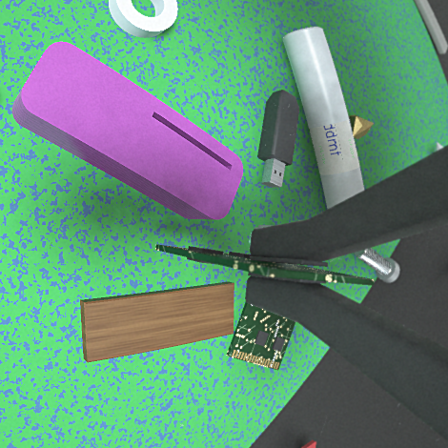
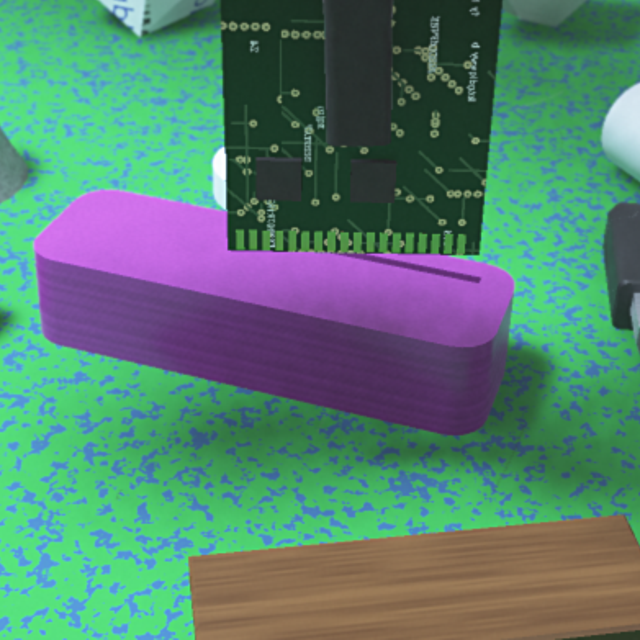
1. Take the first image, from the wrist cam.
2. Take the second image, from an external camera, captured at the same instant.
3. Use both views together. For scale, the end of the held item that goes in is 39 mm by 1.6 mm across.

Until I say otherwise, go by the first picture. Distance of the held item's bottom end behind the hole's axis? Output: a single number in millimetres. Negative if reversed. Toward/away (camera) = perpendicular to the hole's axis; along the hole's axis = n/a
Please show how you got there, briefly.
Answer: The first picture: leading end at (210, 253), hole at (194, 141)
The second picture: leading end at (353, 251), hole at (380, 260)
Let g be the gap along the axis, d the offset away from the first picture's camera, and s the offset downward in the first picture
s ≈ 38.4 mm
In the first picture it looks -3.8 mm out along the axis: 0.58 g + 0.8 d - 0.17 s = -3.8
In the second picture it looks 1.1 mm out along the axis: 0.85 g + 0.15 d - 0.5 s = 1.1
Solving: g = 26.7 mm, d = -15.9 mm
Final answer: -15.9
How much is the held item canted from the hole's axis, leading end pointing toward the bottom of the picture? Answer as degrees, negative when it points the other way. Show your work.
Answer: Leading end at (210, 253)
30 mm back along its center line: (278, 267)
If it were straight, that would be at (280, 263)
The difference has a component of 3.7 px toward the bottom of the picture
At about 3.94 px/mm, that's 3.7 / 3.94 = 0.9 mm
Its rear end leans asin(0.9 / 30) = 2° that way, so its leading end points toward the top of the picture
Final answer: -2
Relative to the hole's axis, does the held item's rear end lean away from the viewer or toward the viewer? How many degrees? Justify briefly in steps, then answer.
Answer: Leading end at (210, 253)
30 mm back along its center line: (278, 267)
If it were straight, that would be at (280, 263)
The difference has a component of 1.9 px toward the viewer
At about 2.83 px/mm, that's 1.9 / 2.83 = 0.7 mm
Its rear end leans asin(0.7 / 30) = 1° that way, so its leading end points away from the viewer
Final answer: 1° toward
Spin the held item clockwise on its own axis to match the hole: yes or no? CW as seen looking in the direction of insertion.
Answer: yes
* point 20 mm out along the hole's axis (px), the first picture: (227, 133)
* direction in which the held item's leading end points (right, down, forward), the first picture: [-0.43, -0.10, 0.90]
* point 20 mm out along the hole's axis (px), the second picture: (385, 167)
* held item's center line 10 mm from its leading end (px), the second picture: (355, 196)
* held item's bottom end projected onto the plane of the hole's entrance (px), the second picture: (347, 390)
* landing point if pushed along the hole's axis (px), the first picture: (166, 247)
